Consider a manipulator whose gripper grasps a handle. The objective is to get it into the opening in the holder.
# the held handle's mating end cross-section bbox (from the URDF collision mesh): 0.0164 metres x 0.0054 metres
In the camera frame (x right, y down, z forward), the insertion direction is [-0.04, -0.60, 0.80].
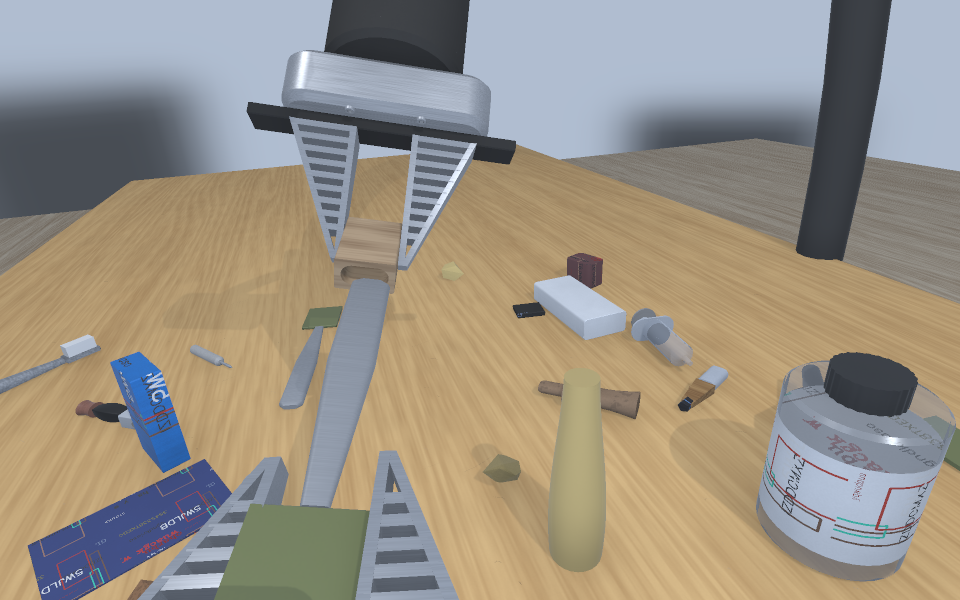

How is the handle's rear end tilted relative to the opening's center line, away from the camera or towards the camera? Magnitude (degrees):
Towards, 7.0°
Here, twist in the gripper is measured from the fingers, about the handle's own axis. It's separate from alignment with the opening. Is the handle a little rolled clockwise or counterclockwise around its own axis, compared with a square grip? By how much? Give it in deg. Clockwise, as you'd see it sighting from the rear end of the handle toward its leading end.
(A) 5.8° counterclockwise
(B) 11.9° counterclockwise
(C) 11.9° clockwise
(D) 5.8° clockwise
C
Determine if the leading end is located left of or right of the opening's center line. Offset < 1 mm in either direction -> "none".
Right
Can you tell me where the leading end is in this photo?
(371, 282)
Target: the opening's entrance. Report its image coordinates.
(364, 276)
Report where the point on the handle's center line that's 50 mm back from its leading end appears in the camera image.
(355, 348)
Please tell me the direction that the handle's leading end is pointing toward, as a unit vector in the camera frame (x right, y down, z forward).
[-0.05, -0.50, 0.87]
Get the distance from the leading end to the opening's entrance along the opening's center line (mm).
3.5 mm
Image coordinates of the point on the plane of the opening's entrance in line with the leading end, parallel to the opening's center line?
(372, 277)
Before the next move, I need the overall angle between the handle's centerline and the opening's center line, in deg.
7.1°
